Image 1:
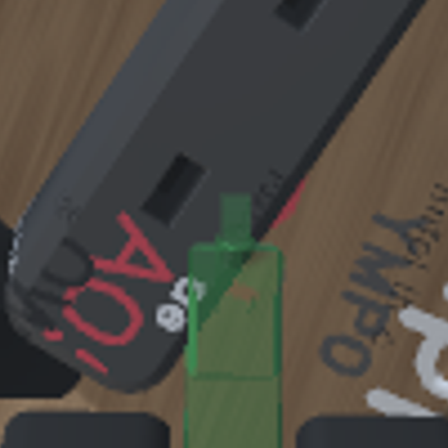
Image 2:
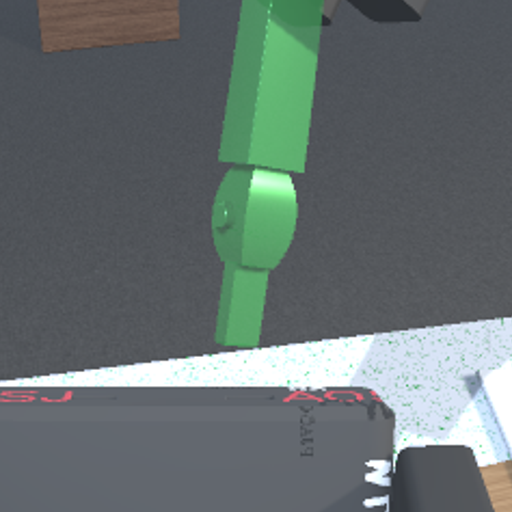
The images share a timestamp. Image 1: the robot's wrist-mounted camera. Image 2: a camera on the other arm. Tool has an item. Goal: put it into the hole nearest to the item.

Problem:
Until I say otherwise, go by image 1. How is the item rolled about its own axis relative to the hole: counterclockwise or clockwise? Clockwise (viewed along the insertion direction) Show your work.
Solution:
Across its tip, its midline runs from (221, 223) to (250, 224)
Matched to the hole, that would run from (224, 216) to (248, 231)
So it's rolled about 33° counterclockwise
So: counterclockwise

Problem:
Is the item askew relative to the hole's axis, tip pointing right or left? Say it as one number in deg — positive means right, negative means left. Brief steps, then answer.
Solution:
Tip at (236, 224)
20 mm back along its center line: (234, 362)
If it were straight, that would be at (255, 321)
The difference has a component of 20.7 px left
At about 18.27 px/mm, that's 20.7 / 18.27 = 1.1 mm
Its tail end leans asin(1.1 / 20) = 3° that way, so its tip points right
So: 3

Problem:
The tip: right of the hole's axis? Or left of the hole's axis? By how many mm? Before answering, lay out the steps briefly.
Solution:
Tip at (236, 224), hole at (175, 190)
Gap along the axis ≈ 4.7 mm
Pushed straight in, it lands at (232, 205)
Its miss has a component of 57.2 px right
Scale that way ≈ 15.52 px/mm
Offset = 57.2 / 15.52 = 3.7 mm
So: 3.7 mm right

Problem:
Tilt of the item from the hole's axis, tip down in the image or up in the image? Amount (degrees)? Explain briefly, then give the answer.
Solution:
Tip at (236, 224)
20 mm back along its center line: (234, 362)
If it were straight, that would be at (255, 321)
The difference has a component of 42.5 px down in the image
At about 17.38 px/mm, that's 42.5 / 17.38 = 2.4 mm
Its tail end leans asin(2.4 / 20) = 7° that way, so its tip points up in the image
So: 7 deg up

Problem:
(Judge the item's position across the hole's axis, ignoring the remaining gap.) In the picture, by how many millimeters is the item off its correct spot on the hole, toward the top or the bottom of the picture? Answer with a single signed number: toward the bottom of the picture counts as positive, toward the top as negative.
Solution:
+1.0 mm

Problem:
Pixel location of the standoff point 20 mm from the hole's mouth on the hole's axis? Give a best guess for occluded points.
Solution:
(185, 279)

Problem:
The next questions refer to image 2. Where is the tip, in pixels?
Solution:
(236, 344)

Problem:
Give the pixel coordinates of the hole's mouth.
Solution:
(249, 397)

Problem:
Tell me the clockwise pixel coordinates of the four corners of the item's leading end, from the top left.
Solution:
(214, 342), (247, 343), (257, 347), (224, 345)

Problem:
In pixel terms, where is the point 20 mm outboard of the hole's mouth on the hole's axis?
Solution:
(251, 192)

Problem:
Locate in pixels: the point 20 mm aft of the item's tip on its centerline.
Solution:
(263, 146)

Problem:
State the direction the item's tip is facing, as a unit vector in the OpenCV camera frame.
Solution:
[-0.13, 0.98, 0.15]

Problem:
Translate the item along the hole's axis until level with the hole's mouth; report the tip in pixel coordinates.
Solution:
(235, 390)
